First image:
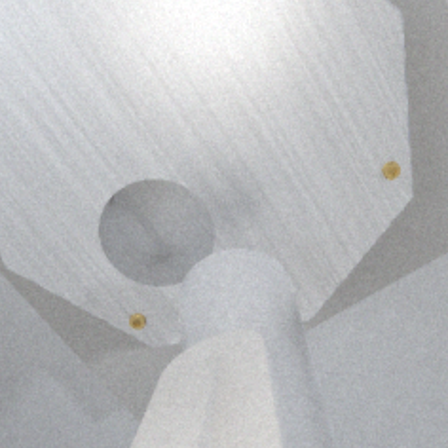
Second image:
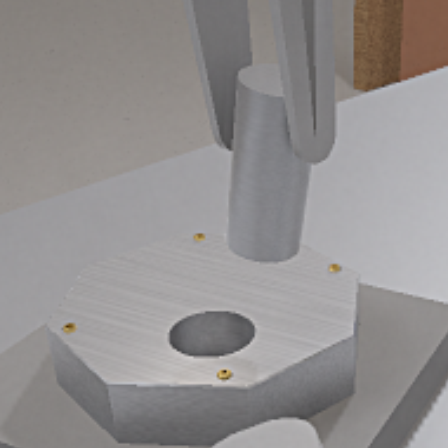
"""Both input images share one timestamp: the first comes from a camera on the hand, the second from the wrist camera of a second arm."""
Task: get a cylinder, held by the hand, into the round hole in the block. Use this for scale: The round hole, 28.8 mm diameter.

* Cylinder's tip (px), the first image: x=236, y=296
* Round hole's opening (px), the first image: x=157, y=234
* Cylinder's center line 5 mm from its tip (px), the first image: x=238, y=311
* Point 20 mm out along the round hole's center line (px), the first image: x=148, y=268
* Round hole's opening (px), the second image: x=212, y=333
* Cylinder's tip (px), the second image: x=263, y=241
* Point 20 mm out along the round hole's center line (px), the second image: x=206, y=280
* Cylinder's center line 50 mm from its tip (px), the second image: x=279, y=91
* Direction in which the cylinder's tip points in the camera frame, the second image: [-0.14, 0.78, 0.61]
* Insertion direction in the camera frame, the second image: [0.01, 0.84, 0.54]
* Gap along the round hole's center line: 30 mm
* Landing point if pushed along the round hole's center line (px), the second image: x=267, y=320
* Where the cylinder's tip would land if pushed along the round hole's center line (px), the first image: x=235, y=243

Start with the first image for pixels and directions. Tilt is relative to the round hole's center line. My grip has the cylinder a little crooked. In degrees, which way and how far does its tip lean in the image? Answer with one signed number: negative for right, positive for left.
6°

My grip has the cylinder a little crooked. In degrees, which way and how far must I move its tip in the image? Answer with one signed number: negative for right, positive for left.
-6°

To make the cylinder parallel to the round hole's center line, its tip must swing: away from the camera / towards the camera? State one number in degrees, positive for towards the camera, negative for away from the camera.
-8

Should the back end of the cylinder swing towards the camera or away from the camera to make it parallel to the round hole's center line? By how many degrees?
Towards, 8 degrees

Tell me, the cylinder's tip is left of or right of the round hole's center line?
Right

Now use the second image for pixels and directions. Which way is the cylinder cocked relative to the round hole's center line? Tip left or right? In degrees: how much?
Left, 8 degrees

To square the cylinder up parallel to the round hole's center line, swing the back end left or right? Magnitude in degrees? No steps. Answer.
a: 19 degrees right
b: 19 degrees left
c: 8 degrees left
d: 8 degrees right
c
